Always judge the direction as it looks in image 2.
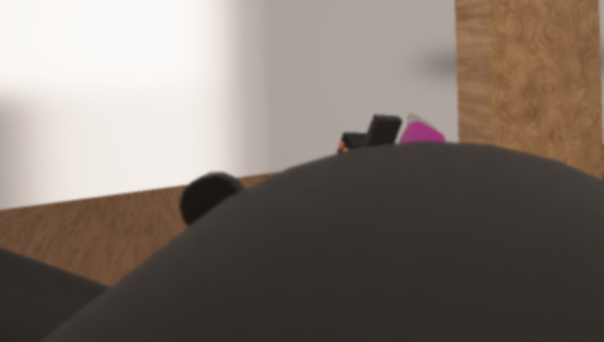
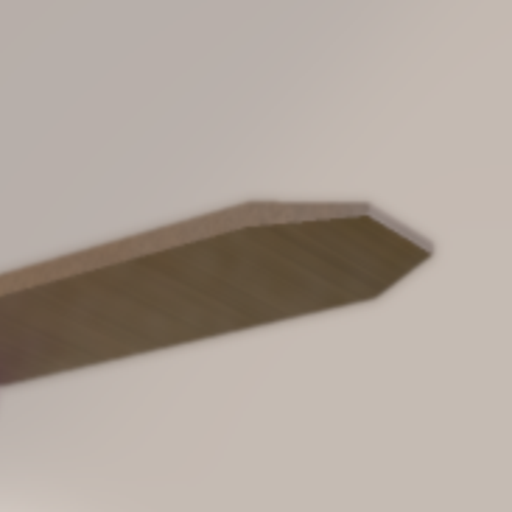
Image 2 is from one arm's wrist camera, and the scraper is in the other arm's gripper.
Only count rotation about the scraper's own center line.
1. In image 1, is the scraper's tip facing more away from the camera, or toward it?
away

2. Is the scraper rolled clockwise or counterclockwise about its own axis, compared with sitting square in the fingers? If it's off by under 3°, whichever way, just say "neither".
counterclockwise

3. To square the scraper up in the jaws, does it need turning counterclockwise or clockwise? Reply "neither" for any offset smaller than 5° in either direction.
clockwise
